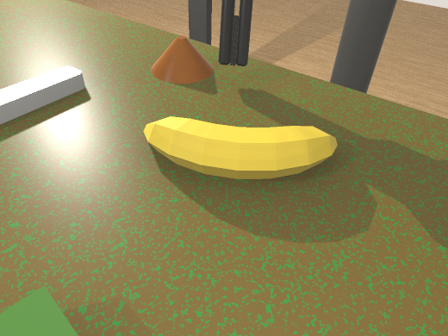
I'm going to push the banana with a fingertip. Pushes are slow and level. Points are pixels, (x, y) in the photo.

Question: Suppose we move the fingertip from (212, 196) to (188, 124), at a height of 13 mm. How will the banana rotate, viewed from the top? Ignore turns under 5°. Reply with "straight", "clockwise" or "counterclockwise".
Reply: clockwise
